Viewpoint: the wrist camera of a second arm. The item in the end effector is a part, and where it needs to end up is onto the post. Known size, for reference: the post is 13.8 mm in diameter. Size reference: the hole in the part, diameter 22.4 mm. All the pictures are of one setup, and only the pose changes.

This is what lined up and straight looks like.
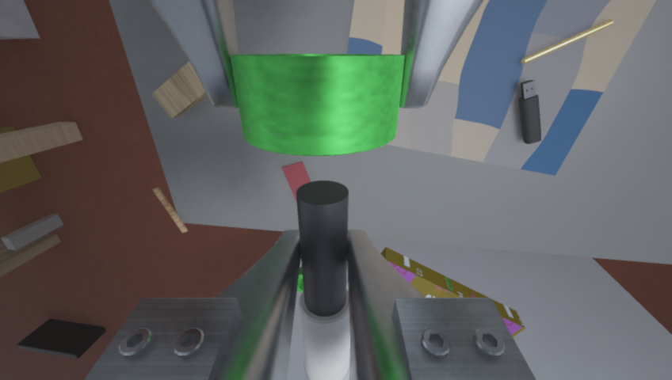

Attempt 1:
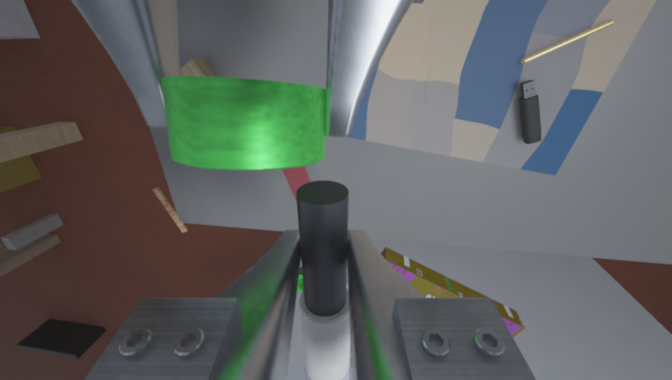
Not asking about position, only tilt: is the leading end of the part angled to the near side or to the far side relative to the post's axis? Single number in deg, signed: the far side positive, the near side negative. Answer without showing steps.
-10
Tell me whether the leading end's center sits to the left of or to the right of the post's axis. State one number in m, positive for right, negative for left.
-0.0164
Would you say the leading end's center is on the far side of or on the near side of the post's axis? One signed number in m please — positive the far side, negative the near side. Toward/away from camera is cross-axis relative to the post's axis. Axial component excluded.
+0.0033
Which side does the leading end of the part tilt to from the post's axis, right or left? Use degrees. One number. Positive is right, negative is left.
-5
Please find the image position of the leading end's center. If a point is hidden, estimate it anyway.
(253, 155)
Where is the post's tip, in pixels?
(322, 191)
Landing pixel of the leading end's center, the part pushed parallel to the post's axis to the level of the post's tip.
(259, 191)

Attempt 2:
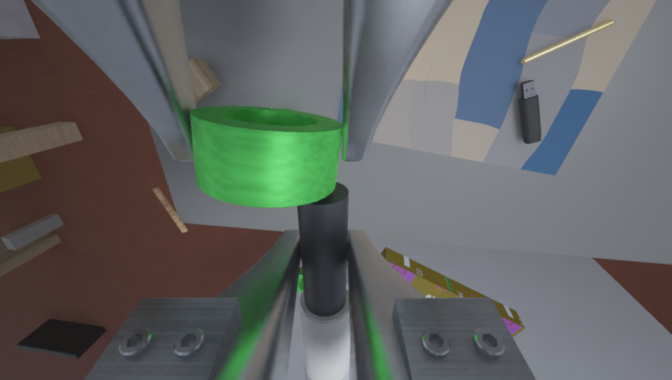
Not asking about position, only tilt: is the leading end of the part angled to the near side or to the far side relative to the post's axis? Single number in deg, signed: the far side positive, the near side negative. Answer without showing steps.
-4
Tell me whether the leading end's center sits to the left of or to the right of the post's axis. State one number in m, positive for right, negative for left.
-0.0134
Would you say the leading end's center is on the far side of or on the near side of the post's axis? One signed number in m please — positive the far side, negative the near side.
+0.0041
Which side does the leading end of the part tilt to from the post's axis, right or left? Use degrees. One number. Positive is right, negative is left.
-8
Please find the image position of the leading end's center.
(270, 178)
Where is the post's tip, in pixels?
(322, 191)
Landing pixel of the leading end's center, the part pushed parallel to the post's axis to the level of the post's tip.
(271, 188)

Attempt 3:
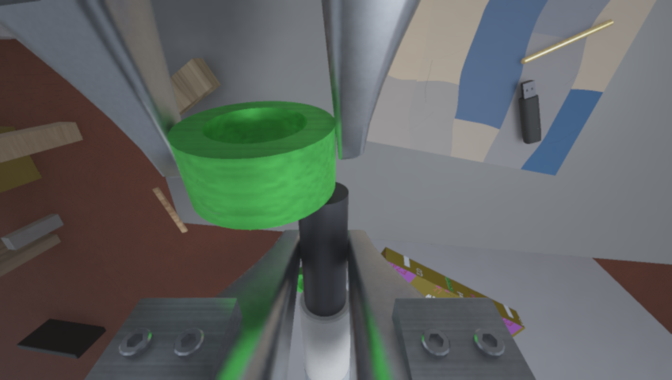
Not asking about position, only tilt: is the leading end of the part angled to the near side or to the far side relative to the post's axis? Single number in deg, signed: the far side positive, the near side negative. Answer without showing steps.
+6
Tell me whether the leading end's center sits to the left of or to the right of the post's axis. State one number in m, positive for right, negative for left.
-0.0140
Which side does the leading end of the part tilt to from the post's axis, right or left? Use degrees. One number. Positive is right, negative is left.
+1
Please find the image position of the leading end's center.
(266, 184)
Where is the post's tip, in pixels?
(322, 191)
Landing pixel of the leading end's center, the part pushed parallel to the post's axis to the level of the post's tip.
(268, 194)

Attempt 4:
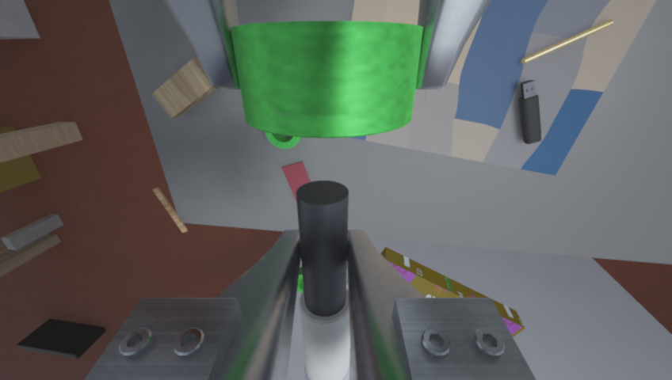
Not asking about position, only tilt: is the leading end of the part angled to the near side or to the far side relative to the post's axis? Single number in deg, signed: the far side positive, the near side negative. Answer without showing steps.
0
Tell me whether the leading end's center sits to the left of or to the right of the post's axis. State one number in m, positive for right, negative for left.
+0.0019
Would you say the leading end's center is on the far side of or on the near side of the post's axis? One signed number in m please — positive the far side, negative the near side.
-0.0033
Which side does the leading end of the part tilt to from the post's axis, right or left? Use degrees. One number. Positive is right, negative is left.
0
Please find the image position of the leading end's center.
(329, 115)
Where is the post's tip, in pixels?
(322, 191)
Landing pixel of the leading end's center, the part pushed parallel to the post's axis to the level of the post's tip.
(330, 197)

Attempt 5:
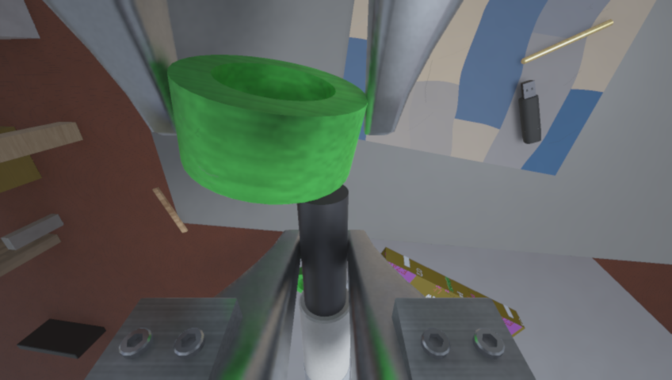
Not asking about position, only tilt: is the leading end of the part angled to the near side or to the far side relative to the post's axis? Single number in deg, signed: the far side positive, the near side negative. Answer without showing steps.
+9
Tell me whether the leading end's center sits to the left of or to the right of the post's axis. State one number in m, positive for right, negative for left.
-0.0114
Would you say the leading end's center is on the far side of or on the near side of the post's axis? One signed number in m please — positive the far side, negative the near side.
-0.0051
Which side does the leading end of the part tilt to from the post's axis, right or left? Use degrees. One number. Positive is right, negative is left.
-10
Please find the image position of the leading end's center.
(271, 155)
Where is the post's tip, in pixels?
(322, 191)
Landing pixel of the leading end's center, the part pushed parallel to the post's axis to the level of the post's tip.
(277, 204)
